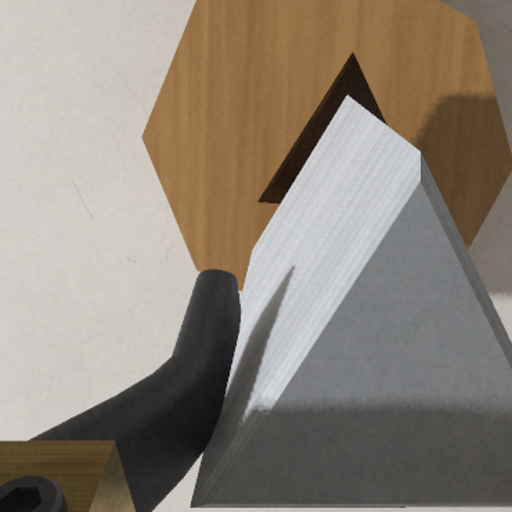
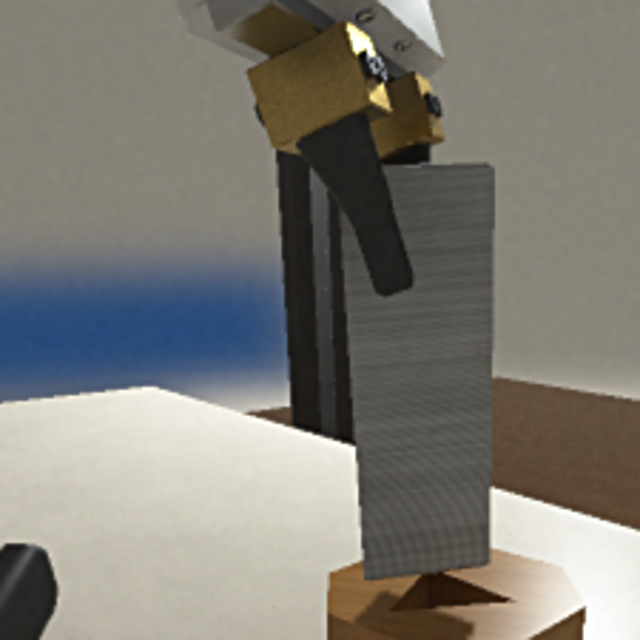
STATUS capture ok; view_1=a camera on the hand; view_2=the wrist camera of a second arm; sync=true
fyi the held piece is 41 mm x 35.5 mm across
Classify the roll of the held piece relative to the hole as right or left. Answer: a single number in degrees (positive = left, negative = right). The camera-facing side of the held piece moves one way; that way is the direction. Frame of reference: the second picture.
-1

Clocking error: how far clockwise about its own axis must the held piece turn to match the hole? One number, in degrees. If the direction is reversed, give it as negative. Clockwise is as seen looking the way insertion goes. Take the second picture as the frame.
1

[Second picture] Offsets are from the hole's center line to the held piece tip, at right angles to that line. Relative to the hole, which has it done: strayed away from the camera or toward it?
away

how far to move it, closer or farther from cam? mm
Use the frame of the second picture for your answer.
closer, 2.6 mm

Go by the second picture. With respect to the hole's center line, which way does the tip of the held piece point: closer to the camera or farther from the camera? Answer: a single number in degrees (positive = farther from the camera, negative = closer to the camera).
5

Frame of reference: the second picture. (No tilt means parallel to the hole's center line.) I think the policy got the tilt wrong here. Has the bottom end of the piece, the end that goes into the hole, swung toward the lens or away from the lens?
away

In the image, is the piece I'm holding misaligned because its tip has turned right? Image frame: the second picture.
Yes

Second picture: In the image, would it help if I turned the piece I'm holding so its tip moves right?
No

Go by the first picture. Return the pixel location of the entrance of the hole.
(346, 158)

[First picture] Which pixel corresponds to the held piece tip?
(342, 201)

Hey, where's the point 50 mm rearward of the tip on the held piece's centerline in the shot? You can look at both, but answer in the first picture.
(357, 250)

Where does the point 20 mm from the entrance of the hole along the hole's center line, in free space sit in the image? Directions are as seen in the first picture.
(343, 168)

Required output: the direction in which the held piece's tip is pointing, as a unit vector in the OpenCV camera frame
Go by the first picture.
[-0.10, -0.33, 0.94]

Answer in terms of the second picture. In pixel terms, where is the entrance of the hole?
(444, 592)

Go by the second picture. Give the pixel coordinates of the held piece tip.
(419, 560)

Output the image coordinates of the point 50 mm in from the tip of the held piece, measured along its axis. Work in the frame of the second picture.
(414, 409)

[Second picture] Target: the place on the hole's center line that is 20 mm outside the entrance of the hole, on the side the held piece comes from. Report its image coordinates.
(445, 534)

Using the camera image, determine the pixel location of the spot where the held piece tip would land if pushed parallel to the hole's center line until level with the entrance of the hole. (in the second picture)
(419, 589)

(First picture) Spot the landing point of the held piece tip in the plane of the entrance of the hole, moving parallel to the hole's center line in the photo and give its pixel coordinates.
(344, 194)

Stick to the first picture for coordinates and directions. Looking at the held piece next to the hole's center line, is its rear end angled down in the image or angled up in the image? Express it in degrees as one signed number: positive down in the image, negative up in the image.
1
